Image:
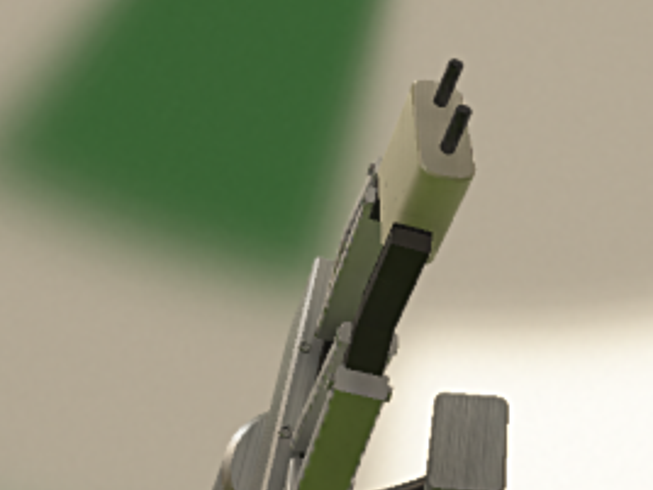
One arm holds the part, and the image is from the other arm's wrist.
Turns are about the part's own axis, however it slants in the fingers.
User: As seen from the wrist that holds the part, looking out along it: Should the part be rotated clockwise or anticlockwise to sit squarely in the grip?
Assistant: anticlockwise
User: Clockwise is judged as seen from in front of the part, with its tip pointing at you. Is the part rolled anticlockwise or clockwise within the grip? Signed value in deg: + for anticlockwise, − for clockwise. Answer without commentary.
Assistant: 9
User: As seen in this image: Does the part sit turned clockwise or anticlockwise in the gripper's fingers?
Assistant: anticlockwise
